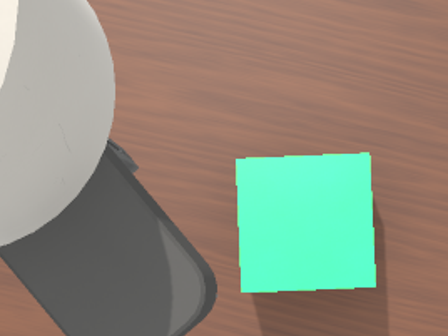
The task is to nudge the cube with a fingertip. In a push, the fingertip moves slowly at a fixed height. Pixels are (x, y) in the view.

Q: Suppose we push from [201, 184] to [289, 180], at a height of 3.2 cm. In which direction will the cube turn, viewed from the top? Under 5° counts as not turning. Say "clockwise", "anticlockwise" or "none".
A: clockwise
